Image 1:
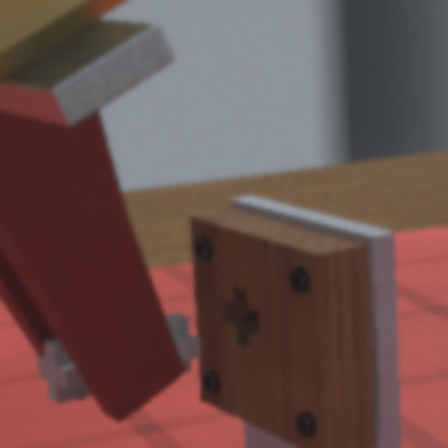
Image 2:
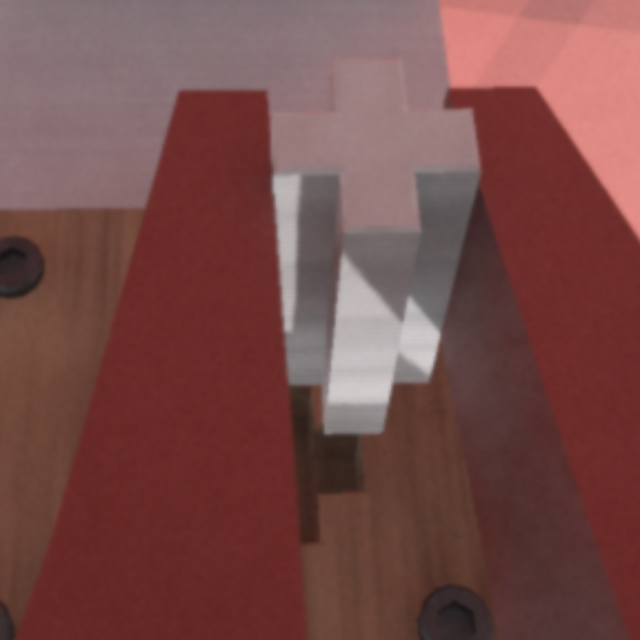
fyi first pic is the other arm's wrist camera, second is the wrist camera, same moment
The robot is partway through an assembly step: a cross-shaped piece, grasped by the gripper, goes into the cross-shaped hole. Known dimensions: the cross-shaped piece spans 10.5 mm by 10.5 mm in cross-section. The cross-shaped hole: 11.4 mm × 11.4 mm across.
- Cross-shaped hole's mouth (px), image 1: (240, 317)
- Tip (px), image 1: (185, 341)
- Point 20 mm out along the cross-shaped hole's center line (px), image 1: (148, 339)
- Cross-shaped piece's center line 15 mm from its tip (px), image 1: (115, 357)
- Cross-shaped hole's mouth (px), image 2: (284, 460)
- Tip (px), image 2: (347, 357)
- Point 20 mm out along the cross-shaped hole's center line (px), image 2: (294, 344)
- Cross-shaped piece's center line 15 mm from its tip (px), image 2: (360, 256)
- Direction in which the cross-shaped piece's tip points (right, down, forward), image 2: [0.01, 0.62, 0.79]
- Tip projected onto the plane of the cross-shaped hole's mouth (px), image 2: (339, 412)
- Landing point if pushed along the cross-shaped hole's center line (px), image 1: (229, 330)
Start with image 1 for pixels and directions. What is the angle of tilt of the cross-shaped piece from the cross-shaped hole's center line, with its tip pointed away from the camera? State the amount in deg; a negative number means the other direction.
1
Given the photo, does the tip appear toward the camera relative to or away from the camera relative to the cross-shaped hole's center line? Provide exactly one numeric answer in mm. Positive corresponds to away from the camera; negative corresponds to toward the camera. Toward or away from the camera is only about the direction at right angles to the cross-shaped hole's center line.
5
